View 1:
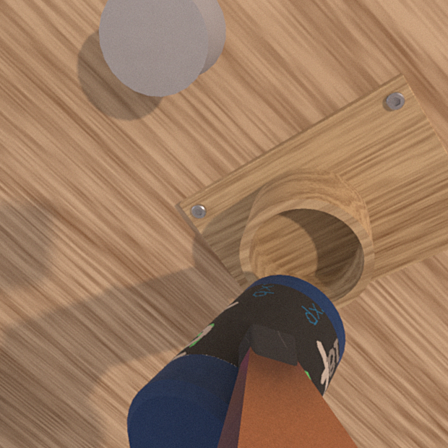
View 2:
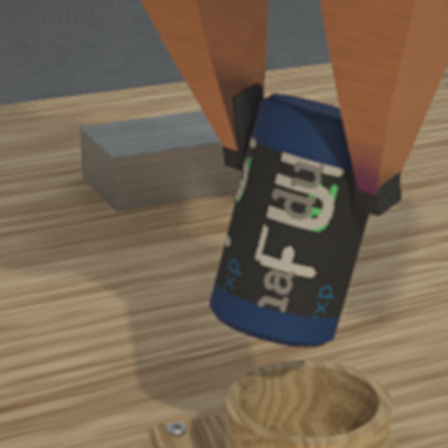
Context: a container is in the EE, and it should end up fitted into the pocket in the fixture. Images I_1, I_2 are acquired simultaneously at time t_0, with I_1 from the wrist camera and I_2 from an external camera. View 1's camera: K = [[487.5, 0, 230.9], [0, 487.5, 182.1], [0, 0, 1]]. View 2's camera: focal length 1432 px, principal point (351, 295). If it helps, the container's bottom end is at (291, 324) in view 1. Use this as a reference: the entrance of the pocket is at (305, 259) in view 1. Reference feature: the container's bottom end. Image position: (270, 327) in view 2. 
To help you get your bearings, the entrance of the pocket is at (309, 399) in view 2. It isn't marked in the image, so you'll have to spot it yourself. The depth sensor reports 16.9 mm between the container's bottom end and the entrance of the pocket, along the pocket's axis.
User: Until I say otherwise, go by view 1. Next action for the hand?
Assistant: Tilt the container's back end 17° to the right and 9° away from the viewer, pivoting on its leading end. Move the container 2.0 mm to the right and 11.4 mm toward the viewer. Then guide it straight in.
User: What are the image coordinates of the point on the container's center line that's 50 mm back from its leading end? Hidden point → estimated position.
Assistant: (202, 445)
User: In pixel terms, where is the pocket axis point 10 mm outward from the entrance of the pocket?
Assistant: (303, 278)
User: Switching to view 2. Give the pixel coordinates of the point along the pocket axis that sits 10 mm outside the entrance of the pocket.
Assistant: (310, 364)
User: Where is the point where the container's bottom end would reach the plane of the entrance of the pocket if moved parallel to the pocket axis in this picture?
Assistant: (268, 387)
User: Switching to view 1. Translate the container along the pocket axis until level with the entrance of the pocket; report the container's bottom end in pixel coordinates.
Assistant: (295, 289)
